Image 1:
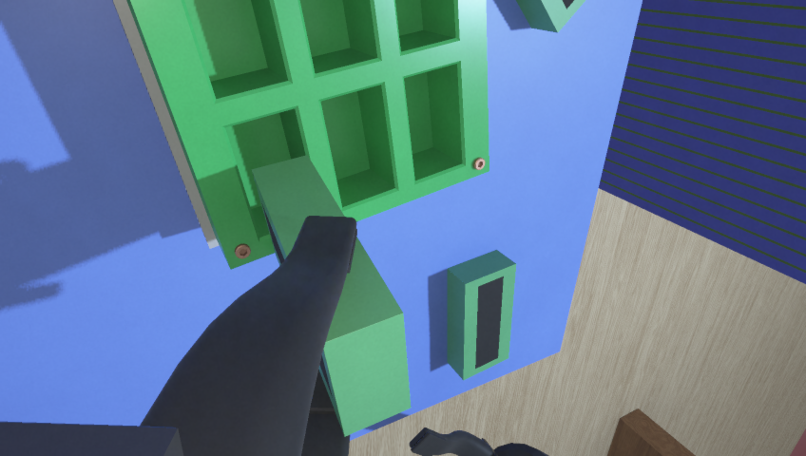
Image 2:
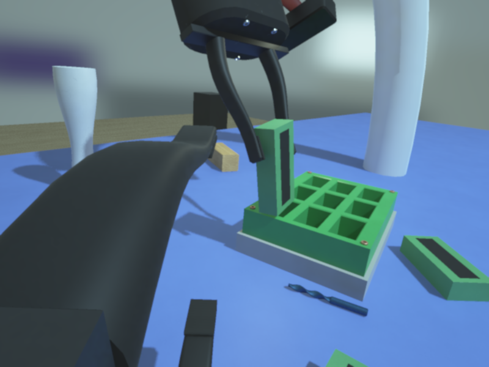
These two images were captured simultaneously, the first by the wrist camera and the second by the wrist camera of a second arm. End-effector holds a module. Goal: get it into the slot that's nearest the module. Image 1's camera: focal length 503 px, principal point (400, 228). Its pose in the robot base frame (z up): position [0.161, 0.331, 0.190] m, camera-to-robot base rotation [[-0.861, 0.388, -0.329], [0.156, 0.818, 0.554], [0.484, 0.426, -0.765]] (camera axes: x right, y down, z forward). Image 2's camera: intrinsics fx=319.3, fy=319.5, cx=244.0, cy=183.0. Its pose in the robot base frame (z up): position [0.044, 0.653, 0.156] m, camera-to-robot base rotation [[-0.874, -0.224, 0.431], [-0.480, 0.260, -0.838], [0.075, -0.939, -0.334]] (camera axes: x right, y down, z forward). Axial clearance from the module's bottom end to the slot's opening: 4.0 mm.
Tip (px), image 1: (290, 207)
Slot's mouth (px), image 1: (277, 176)
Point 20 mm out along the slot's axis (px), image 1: (298, 200)
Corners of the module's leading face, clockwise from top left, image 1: (251, 169), (307, 154), (324, 240), (275, 255)
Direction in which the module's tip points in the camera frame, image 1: [-0.40, -0.55, 0.73]
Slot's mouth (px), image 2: (281, 206)
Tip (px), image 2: (277, 205)
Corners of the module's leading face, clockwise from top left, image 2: (259, 212), (277, 196), (294, 199), (277, 216)
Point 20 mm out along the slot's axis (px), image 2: (283, 185)
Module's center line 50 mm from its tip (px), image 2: (275, 150)
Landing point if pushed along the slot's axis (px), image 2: (276, 210)
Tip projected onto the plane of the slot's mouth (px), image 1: (286, 203)
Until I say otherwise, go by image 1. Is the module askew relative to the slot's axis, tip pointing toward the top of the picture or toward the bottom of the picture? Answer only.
Up
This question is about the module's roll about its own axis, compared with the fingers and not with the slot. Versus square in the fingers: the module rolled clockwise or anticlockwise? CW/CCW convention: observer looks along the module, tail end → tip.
Anticlockwise
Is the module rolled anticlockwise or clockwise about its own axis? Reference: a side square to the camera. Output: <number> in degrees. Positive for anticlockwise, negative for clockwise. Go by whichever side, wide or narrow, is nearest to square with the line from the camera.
-10
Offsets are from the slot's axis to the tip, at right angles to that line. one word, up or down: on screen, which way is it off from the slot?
down
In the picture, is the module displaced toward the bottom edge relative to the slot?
Yes
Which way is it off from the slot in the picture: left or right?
Right
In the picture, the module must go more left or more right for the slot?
More left
